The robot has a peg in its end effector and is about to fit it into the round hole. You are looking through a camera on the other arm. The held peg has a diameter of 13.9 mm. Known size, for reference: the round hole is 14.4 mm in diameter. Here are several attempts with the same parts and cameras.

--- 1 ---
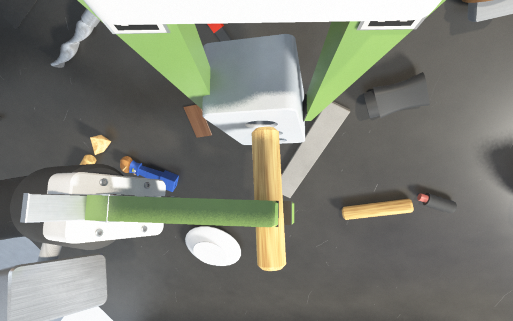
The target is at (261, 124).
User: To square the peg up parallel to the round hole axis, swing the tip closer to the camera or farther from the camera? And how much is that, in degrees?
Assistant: farther, 1 degree
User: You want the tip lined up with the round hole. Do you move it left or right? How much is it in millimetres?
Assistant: left, 1.8 mm
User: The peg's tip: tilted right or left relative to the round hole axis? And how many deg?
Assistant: left, 2 degrees
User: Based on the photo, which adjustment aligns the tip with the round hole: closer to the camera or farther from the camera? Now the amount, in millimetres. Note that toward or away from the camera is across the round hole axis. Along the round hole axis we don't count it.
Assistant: farther, 1.1 mm
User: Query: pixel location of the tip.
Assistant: (264, 128)
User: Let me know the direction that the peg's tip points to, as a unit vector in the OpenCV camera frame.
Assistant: [-0.05, -0.99, 0.11]

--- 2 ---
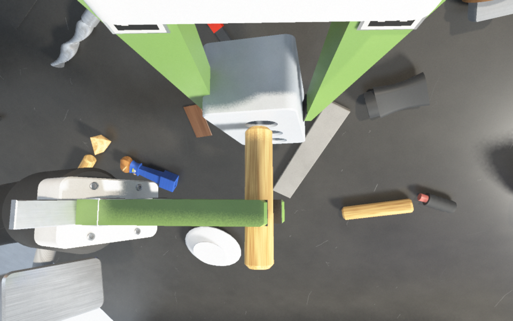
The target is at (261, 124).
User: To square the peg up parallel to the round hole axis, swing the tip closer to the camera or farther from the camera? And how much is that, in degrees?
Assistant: closer, 3 degrees
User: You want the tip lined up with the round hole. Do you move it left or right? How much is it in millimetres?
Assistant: right, 1.4 mm
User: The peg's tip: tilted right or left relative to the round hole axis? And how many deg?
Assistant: 0 degrees
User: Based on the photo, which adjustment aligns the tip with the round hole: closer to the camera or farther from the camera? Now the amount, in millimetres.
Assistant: closer, 1.0 mm
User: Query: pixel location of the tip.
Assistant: (258, 128)
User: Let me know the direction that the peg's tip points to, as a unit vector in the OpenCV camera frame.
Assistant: [0.00, -0.98, 0.18]

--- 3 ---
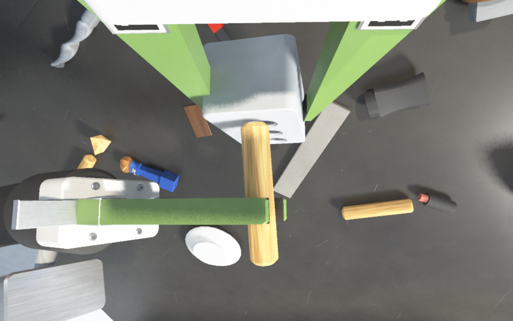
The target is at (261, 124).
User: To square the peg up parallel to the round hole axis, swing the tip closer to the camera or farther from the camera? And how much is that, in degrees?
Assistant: farther, 7 degrees
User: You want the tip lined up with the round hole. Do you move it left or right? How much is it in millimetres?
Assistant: right, 3.6 mm
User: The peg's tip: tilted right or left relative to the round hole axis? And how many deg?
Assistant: left, 4 degrees
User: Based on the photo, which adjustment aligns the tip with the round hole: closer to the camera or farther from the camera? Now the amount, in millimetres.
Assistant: farther, 6.3 mm
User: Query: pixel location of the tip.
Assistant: (254, 123)
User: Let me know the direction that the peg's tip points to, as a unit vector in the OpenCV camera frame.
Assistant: [-0.07, -1.00, 0.00]

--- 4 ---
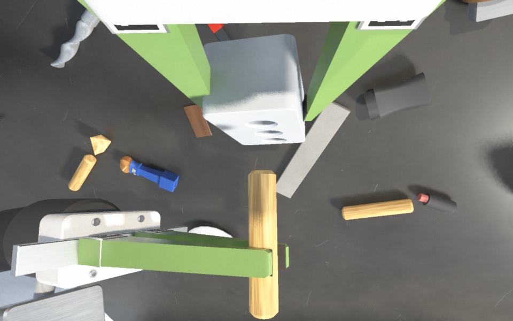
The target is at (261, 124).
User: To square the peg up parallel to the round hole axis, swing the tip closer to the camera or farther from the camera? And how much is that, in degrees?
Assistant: 0 degrees
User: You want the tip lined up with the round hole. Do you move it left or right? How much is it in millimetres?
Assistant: 0.0 mm
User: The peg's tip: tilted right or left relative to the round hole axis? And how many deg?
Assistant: 0 degrees
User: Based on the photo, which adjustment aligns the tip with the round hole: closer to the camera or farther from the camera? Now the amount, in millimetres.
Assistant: 0.0 mm
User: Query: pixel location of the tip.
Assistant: (262, 170)
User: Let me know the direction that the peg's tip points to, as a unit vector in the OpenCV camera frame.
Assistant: [-0.01, -0.99, 0.13]

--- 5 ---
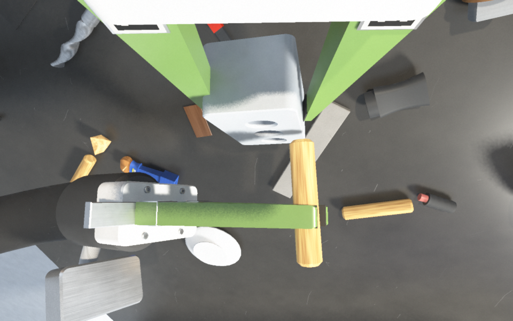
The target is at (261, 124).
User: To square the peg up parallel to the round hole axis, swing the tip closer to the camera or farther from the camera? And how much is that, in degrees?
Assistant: farther, 1 degree
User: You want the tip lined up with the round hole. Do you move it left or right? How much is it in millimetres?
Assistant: left, 21.2 mm
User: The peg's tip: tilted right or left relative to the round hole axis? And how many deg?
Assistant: left, 2 degrees
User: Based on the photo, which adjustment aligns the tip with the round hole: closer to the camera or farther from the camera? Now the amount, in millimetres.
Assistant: closer, 19.3 mm
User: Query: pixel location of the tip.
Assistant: (301, 140)
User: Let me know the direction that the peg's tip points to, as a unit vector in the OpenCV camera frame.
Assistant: [-0.05, -0.99, 0.11]

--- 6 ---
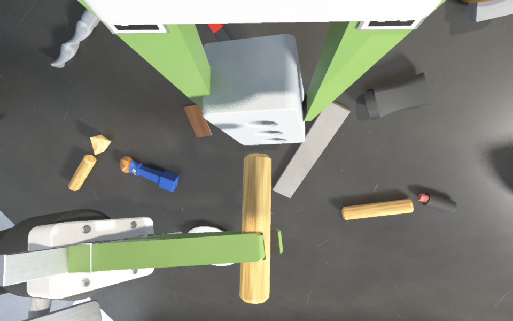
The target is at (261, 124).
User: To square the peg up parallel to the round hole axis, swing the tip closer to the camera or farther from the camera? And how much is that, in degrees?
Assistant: closer, 3 degrees
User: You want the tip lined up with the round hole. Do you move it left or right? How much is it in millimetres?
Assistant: right, 2.0 mm
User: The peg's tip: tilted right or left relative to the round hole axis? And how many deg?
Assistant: right, 2 degrees
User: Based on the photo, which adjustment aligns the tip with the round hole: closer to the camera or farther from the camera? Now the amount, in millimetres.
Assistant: farther, 0.8 mm
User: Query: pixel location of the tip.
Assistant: (257, 155)
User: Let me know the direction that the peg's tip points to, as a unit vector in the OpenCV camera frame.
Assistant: [0.02, -0.98, 0.18]

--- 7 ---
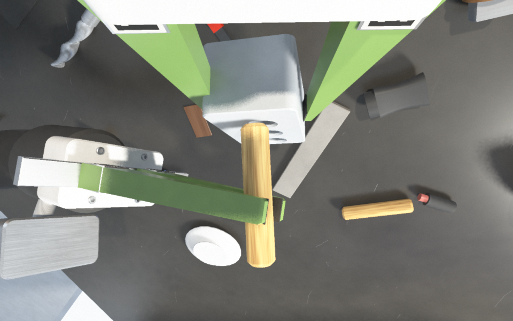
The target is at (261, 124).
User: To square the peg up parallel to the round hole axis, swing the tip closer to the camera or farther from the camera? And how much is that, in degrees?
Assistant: farther, 5 degrees
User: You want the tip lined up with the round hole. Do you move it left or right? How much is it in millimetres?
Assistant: right, 3.6 mm
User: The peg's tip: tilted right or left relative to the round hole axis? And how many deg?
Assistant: left, 2 degrees
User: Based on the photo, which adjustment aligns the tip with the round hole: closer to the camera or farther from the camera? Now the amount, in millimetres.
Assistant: farther, 5.0 mm
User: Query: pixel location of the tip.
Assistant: (254, 124)
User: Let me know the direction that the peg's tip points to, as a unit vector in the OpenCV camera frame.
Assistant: [-0.05, -1.00, 0.03]

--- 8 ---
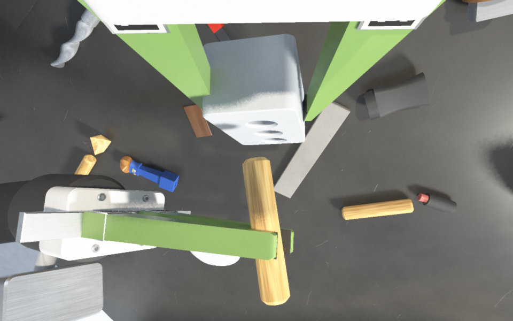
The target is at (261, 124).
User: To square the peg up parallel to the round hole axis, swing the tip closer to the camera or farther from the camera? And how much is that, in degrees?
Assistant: closer, 1 degree
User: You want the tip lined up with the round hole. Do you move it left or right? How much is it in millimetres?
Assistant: right, 3.2 mm
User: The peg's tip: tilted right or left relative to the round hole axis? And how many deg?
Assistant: left, 8 degrees
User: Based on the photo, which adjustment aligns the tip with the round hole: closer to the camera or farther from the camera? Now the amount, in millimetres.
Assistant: farther, 0.6 mm
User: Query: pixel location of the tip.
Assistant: (255, 159)
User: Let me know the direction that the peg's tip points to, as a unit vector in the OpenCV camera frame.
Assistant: [-0.14, -0.98, 0.14]
